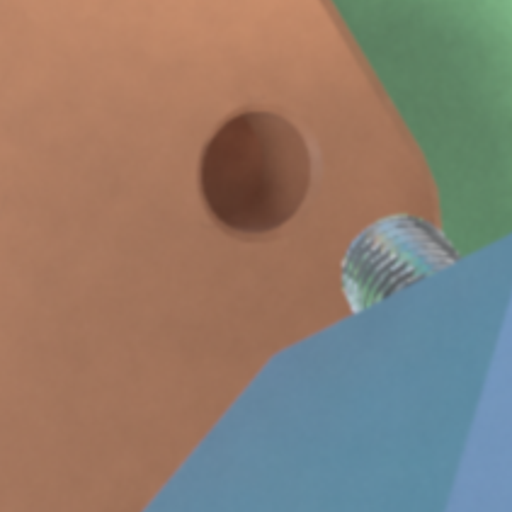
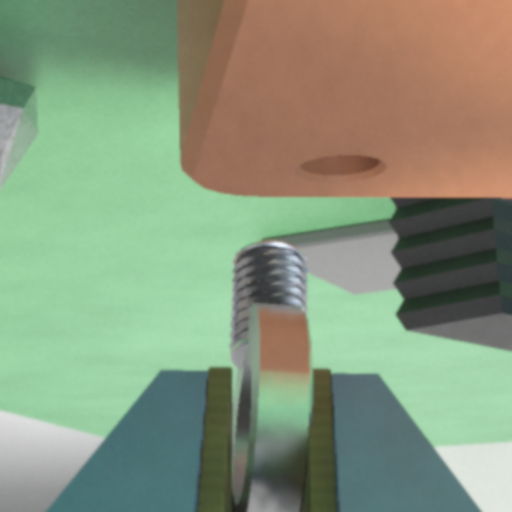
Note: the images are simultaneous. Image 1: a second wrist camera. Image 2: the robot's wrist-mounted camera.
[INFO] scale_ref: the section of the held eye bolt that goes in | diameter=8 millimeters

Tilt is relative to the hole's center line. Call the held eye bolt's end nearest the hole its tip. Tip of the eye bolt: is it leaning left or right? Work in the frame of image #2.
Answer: Right.
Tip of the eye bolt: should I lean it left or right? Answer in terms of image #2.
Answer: Left.
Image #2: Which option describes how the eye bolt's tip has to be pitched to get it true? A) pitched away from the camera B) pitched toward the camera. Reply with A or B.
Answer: B
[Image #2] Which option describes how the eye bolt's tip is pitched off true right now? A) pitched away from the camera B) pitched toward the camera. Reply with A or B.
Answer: A
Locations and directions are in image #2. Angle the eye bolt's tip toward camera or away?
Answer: toward
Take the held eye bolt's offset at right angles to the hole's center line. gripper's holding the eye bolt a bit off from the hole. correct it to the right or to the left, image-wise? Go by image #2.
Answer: to the right
